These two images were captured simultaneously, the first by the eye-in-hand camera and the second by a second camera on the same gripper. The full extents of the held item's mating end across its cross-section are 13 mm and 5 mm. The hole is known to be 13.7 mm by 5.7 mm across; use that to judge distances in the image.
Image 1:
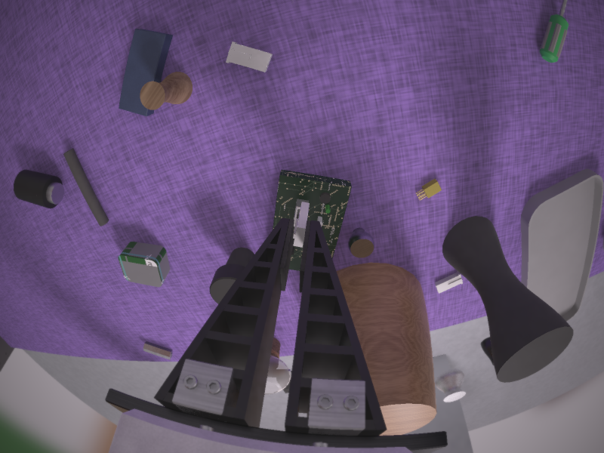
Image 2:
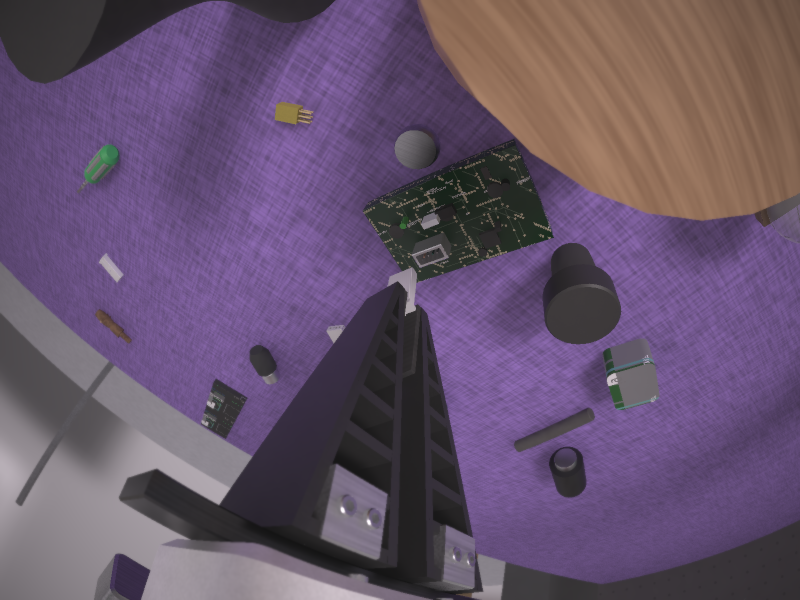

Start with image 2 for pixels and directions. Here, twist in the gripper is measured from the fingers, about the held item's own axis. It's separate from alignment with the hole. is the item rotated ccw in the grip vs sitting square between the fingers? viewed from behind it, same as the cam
no
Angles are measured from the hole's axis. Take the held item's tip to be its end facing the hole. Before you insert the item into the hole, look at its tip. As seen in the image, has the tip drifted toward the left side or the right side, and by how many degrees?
The left side, 7 degrees
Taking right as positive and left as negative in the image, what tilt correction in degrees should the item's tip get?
7°
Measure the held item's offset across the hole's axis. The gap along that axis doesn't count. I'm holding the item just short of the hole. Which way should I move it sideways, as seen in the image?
Right.
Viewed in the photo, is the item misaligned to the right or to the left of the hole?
Left
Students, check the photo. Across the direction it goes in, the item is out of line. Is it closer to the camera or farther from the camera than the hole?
Farther
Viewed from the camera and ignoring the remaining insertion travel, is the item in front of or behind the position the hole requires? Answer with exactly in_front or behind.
behind
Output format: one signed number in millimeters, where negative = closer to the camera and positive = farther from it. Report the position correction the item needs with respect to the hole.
-8.0
